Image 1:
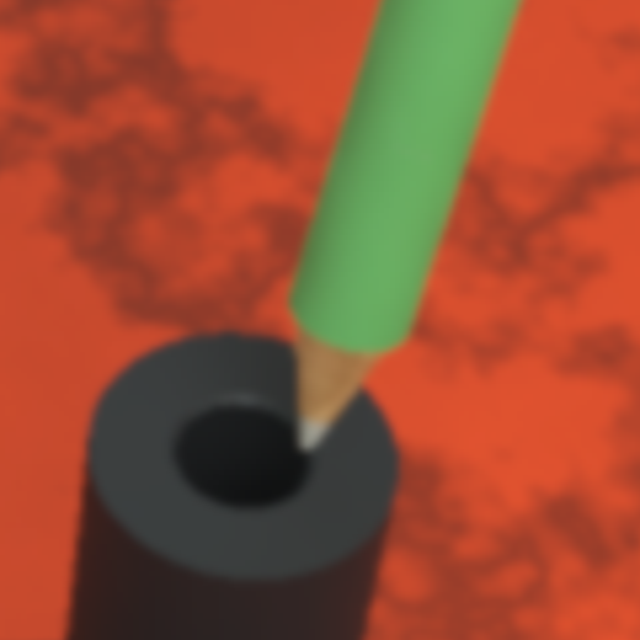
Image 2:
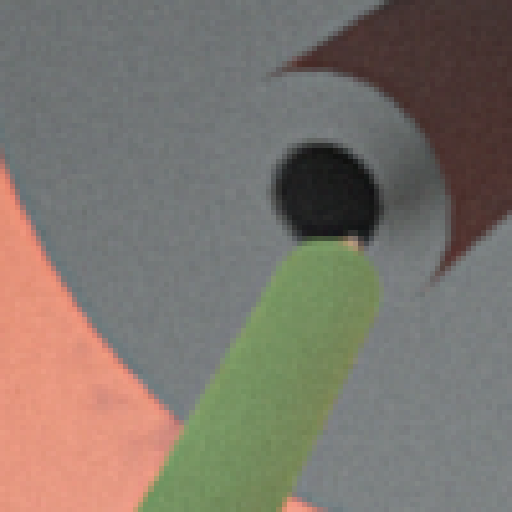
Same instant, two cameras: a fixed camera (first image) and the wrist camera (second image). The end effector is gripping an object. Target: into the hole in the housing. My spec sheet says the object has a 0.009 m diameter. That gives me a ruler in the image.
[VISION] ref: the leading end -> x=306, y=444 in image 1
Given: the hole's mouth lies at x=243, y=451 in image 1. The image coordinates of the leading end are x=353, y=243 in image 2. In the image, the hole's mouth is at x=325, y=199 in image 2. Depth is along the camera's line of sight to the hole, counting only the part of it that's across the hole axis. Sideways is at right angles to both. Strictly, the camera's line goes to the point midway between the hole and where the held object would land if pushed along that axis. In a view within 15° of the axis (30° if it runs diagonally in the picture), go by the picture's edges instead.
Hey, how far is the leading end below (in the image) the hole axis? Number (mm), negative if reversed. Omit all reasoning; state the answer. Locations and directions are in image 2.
4.5
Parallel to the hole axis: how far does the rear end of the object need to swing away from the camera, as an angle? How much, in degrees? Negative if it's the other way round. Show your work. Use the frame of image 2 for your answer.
Leading end at x=353, y=243
50 mm back along its center line: x=232, y=470
If it were straight, that would be at x=64, y=476
The difference has a component of 120.5 px toward the camera
At about 11.04 px/mm, that's 120.5 / 11.04 = 10.9 mm
Its rear end leans asin(10.9 / 50) = 13° that way, so its leading end points away from the camera
Answer: 13
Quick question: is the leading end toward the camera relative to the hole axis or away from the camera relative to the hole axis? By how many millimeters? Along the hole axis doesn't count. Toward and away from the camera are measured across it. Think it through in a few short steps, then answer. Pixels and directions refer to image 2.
Image 2: leading end at x=353, y=243, hole at x=325, y=199
Image 1: leading end at x=306, y=444, hole at x=243, y=451
Let g be the gap along the axis, d the offset away from image 2's camera, and s the offset downward in image 2
s ≈ 4.5 mm
In image 2 it looks 0.4 mm out along the axis: 0.53 g + 0.85 d - 0.01 s = 0.4
In image 1 it looks 1.3 mm out along the axis: 0.63 g - 0.77 d + 0.08 s = 1.3
Solving: g = 1.2 mm, d = -0.2 mm
Answer: 0.2 mm toward
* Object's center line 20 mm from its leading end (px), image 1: x=376, y=228
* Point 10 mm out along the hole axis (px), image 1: x=257, y=364
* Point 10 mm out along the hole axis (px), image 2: x=275, y=237
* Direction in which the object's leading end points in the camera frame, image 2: [0.17, -0.34, 0.92]
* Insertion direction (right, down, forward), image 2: [0.42, -0.35, 0.84]
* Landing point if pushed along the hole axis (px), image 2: x=359, y=239
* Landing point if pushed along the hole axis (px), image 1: x=304, y=454
